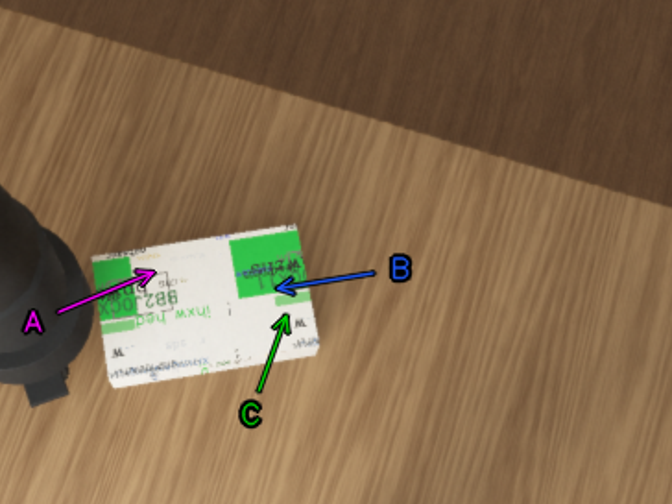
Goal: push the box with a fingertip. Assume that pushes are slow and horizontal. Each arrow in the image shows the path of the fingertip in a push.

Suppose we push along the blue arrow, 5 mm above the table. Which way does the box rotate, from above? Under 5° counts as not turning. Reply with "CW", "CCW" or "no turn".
no turn
